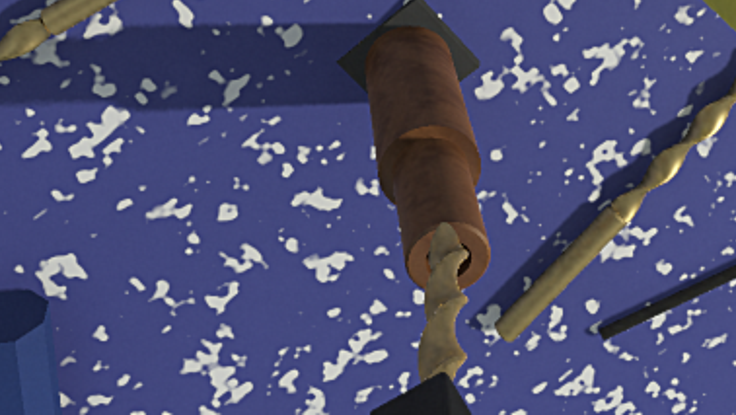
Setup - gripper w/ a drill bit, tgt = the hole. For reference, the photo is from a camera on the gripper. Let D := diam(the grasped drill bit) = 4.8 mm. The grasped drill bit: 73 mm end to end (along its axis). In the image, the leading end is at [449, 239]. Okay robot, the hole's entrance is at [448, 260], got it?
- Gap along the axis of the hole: 2 mm
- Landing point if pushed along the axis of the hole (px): [447, 227]
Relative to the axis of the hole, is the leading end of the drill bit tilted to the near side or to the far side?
Far side
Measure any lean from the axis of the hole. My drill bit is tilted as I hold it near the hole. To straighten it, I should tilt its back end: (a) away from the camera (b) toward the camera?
a
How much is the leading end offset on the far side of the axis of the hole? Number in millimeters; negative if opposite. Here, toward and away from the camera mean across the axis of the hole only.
-5
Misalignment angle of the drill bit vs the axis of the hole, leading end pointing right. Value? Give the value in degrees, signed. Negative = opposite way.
6
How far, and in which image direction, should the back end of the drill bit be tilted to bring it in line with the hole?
6° to the right
